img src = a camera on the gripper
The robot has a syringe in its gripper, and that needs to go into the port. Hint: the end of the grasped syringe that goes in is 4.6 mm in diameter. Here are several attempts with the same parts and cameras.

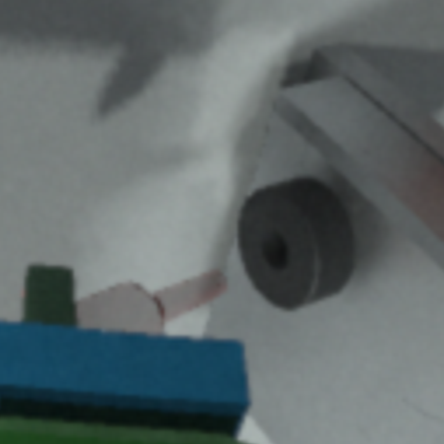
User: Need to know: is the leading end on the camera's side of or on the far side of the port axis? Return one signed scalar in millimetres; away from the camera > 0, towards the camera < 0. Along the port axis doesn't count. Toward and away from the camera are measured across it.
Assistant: 4.8
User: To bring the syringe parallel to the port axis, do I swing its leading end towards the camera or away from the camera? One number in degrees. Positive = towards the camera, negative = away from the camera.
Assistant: 7
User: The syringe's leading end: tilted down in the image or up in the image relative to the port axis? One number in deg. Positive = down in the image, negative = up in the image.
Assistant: -5

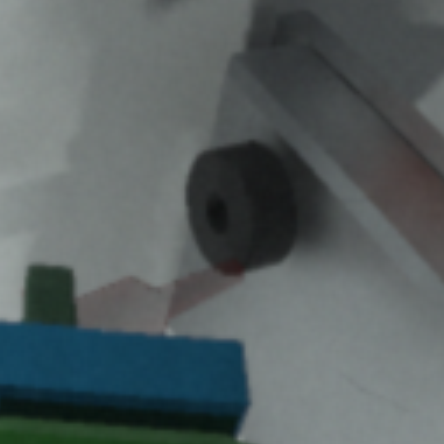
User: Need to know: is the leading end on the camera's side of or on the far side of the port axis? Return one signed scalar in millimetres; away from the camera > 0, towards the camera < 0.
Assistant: -2.5
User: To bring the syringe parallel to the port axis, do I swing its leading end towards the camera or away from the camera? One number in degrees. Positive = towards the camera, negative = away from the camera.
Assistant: 0
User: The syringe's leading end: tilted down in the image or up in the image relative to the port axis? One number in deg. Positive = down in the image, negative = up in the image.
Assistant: -8

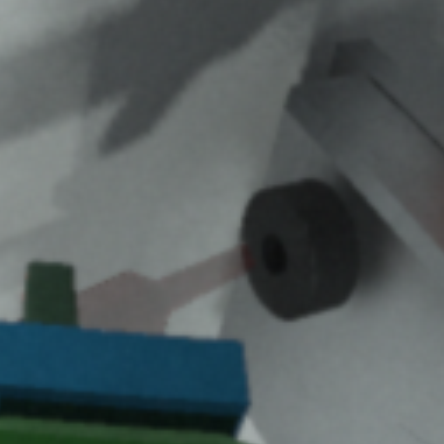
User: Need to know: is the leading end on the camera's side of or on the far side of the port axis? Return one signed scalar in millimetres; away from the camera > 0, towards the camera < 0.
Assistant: 1.0
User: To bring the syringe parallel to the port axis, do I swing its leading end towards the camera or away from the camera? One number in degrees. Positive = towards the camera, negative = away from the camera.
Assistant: -11
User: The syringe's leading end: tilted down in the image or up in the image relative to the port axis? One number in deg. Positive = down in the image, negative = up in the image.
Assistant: -11

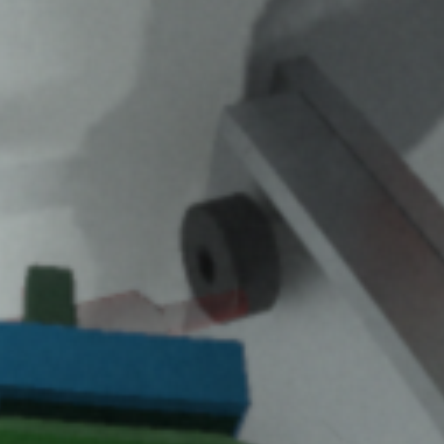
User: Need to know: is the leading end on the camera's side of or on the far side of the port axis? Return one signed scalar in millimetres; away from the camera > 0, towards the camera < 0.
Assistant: -9.6
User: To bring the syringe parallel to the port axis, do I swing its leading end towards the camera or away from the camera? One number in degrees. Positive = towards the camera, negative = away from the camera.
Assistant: 5
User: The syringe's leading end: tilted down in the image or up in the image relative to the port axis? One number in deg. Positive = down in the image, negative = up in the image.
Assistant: 1

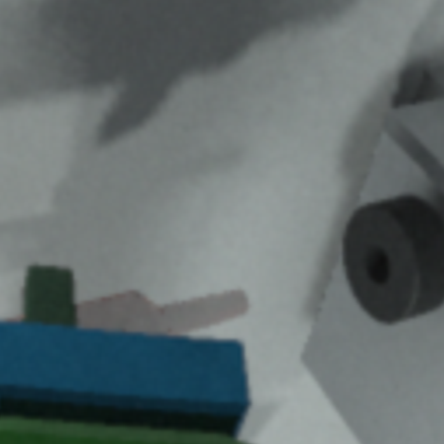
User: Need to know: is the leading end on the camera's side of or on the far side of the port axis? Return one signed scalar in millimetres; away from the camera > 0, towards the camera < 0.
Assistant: 0.0
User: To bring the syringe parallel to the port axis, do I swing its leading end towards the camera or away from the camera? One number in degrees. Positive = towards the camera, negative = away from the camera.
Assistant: 0
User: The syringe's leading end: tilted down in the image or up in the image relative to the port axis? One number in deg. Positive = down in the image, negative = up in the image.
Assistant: 0

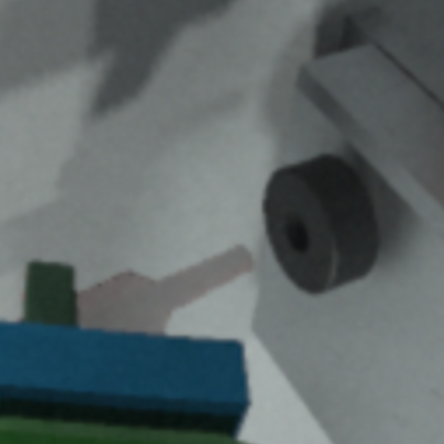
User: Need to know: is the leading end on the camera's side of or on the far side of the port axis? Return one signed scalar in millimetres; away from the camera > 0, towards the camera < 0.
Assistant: -0.8
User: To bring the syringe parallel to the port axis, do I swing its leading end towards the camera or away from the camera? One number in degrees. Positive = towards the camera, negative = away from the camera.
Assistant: -6
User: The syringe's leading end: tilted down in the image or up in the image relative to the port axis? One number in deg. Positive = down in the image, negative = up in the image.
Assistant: -6
